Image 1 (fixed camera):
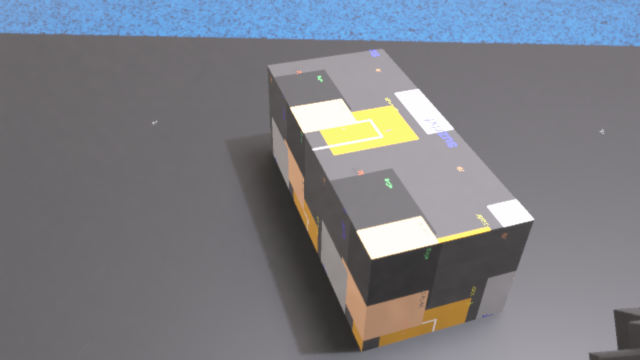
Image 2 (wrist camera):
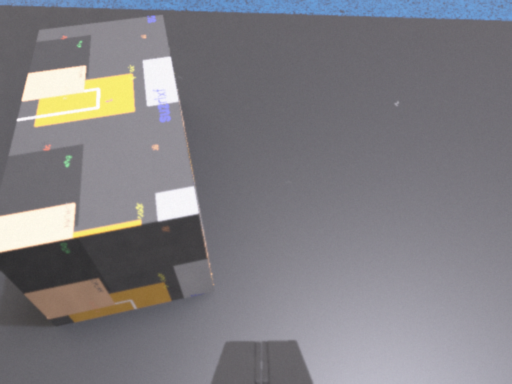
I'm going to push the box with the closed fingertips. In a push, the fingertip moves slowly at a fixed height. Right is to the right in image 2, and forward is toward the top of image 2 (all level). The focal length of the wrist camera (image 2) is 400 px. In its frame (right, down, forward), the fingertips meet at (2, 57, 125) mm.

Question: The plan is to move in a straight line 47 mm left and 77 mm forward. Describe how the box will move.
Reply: It slides along with almost no turn.

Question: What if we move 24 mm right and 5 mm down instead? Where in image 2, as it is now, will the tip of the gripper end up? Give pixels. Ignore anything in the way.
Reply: (336, 378)

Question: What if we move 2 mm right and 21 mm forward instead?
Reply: (265, 311)

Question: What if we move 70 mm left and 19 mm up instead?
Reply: (9, 353)

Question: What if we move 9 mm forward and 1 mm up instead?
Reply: (261, 343)
